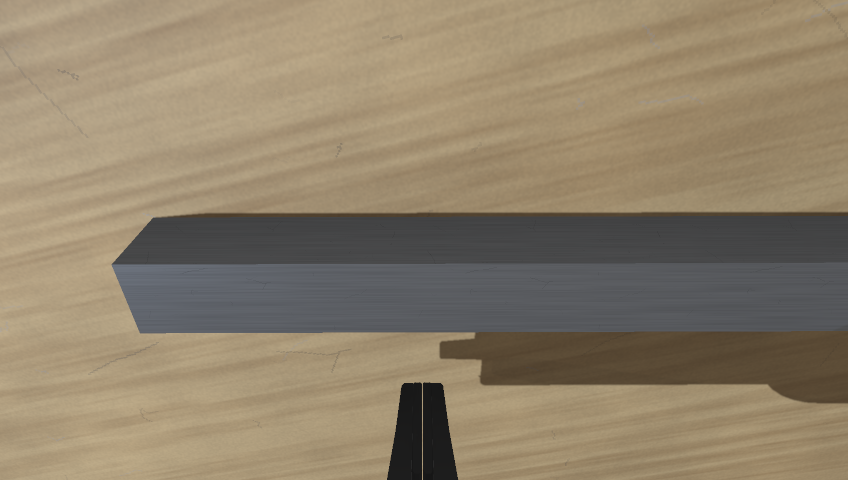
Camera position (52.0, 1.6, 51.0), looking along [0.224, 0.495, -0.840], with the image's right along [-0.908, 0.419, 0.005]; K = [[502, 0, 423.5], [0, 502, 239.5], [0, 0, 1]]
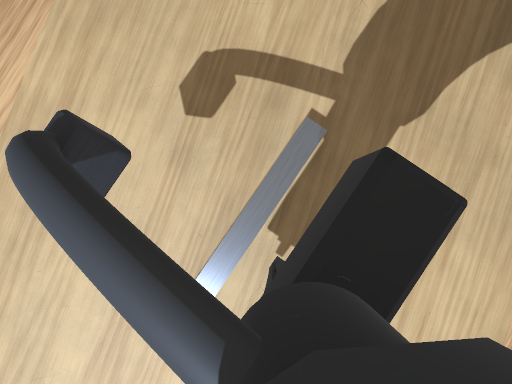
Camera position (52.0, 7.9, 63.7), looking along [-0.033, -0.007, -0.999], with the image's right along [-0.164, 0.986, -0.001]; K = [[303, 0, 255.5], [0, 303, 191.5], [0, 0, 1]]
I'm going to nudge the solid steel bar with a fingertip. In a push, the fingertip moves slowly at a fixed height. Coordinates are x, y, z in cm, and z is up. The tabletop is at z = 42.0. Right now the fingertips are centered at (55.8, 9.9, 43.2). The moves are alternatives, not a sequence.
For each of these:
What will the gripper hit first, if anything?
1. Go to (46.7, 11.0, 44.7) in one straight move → Nothing
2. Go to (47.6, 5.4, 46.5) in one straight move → Nothing
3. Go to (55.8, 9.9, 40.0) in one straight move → The table
